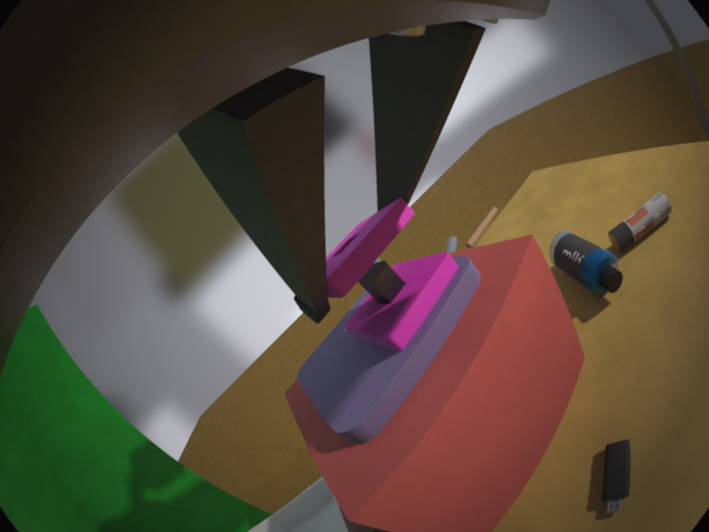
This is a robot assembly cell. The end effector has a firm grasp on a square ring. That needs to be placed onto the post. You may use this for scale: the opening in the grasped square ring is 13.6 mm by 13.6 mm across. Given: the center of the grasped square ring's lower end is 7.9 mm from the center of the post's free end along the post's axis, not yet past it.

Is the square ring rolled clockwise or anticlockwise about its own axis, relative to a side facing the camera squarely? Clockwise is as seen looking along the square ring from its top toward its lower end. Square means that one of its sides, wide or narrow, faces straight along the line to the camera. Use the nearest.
Anticlockwise

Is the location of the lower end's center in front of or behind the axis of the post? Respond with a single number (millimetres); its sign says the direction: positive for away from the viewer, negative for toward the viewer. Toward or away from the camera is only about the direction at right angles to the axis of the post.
0

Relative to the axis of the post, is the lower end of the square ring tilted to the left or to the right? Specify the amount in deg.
0°
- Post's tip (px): (370, 271)
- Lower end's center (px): (358, 259)
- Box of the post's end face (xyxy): [357, 260, 384, 281]
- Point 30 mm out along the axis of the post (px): (325, 224)
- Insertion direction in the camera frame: [0.68, 0.70, 0.21]
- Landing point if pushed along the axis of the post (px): (370, 271)
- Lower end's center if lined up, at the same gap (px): (358, 259)
